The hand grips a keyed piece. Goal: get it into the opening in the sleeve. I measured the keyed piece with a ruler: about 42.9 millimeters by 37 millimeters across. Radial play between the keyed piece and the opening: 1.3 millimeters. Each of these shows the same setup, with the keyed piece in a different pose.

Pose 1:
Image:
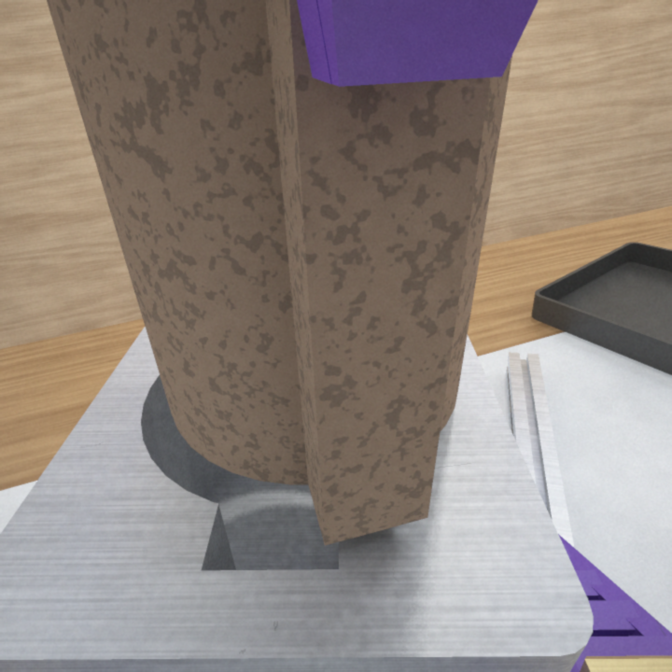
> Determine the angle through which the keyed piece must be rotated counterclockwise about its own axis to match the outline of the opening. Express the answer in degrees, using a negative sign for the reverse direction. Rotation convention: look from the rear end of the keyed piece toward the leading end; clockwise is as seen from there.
-15.5
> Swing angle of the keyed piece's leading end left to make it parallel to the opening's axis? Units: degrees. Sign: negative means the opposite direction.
0.0
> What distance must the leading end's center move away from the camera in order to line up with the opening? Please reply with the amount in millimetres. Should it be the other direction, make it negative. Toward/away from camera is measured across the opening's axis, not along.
0.7
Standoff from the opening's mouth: 1.5 mm

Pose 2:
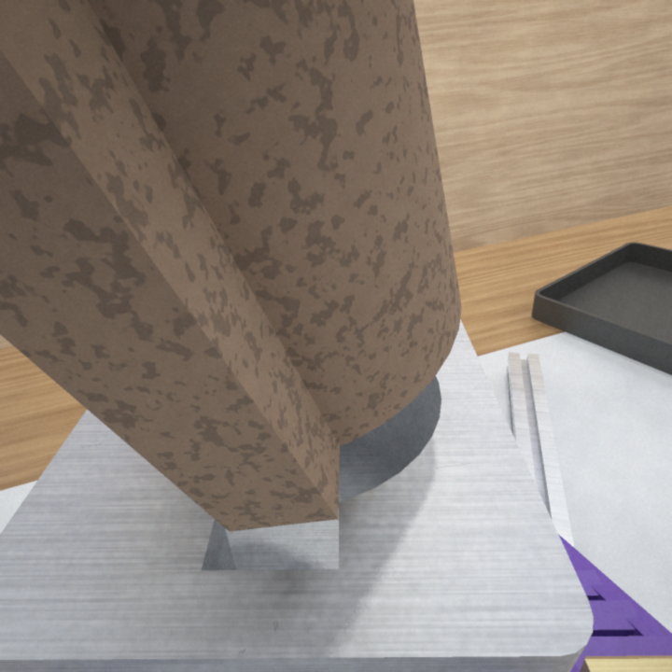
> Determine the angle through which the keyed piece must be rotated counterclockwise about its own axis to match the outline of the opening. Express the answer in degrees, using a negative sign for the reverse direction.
2.9
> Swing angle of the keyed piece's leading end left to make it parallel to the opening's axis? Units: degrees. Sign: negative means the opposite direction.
17.4
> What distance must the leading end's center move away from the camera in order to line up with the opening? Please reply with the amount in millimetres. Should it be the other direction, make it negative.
1.5
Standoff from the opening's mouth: 9.6 mm

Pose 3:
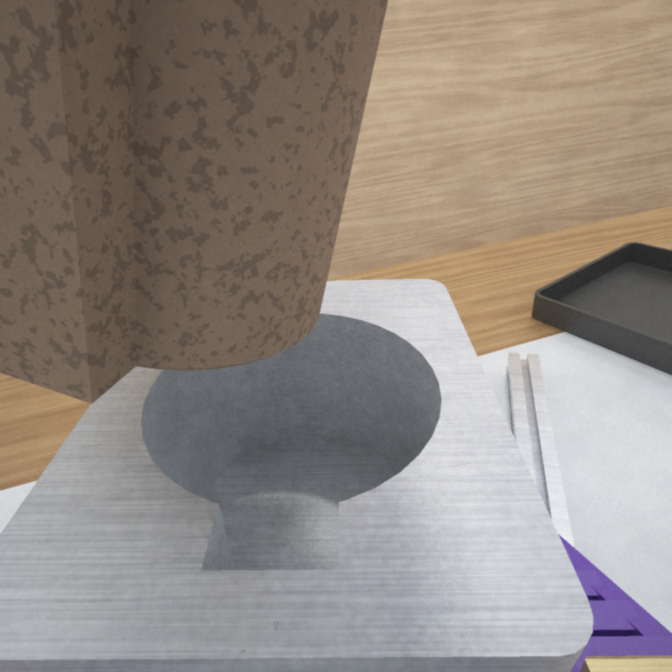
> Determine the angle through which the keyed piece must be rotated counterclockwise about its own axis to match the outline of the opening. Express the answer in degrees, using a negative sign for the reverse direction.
13.3
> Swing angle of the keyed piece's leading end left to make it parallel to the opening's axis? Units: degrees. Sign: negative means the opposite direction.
-13.3
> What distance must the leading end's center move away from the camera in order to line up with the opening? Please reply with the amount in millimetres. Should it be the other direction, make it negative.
-10.3
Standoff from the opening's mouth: 10.9 mm

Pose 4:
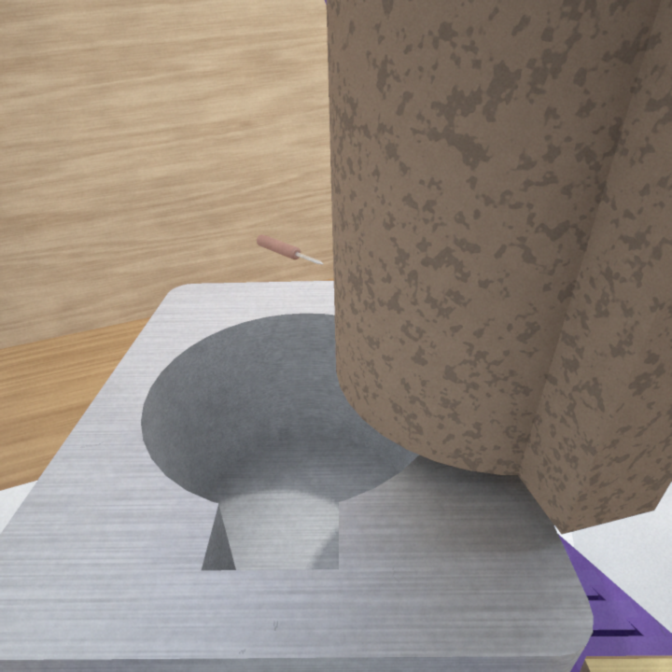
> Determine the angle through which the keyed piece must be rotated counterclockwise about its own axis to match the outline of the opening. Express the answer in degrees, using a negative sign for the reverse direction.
-13.7
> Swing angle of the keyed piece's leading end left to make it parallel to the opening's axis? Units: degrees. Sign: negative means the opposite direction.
-0.2
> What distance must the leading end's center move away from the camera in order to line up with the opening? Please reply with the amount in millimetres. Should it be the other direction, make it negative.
-3.2
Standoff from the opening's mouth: 1.5 mm

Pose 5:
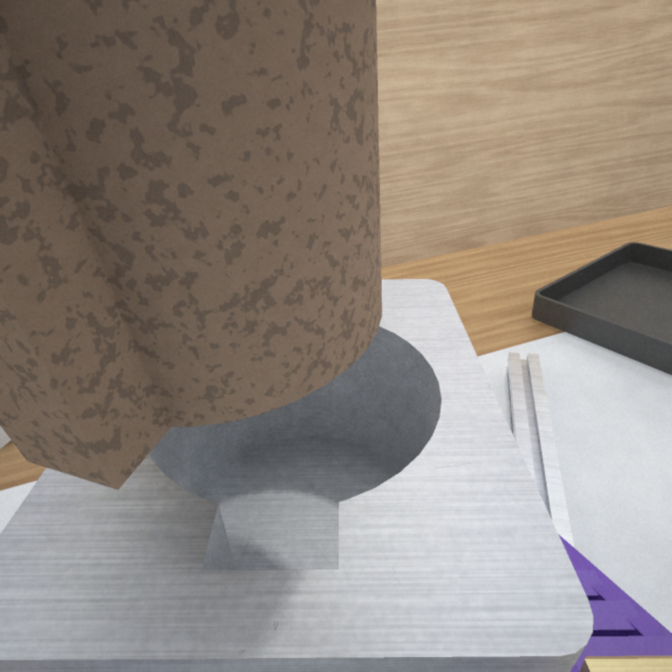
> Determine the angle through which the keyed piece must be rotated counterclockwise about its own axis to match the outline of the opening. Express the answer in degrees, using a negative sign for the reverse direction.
19.6
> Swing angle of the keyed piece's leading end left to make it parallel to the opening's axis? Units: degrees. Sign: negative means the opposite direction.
3.6
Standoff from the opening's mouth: 10.9 mm

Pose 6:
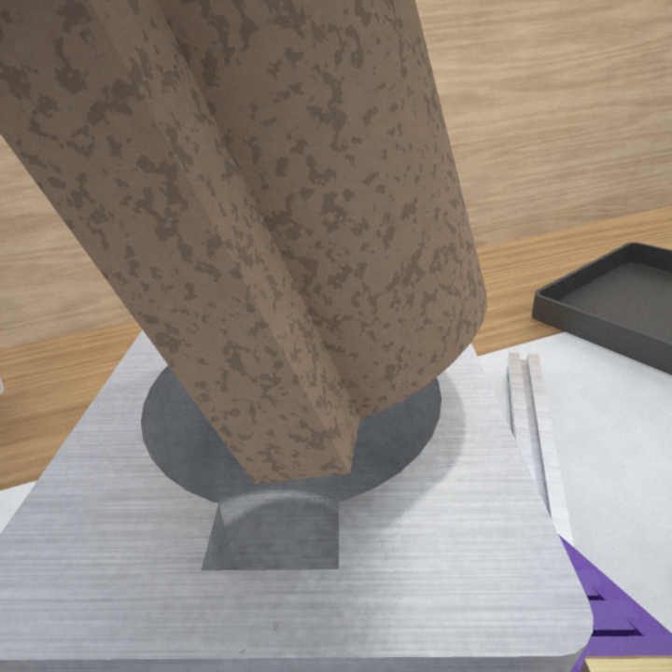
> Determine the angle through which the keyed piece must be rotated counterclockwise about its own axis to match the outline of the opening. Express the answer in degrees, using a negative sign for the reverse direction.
10.3
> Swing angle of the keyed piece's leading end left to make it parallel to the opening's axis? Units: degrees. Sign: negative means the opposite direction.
20.2
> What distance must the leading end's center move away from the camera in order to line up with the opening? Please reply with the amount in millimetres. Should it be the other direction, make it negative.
-2.5
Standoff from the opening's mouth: 6.1 mm
